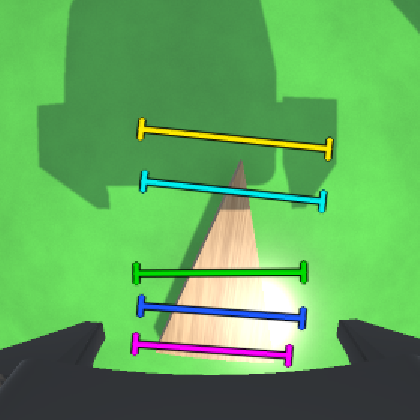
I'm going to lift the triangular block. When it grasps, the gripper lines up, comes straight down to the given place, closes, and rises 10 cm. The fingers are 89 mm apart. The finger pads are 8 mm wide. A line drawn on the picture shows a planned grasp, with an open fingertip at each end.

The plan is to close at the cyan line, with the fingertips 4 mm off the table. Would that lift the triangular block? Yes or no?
Yes
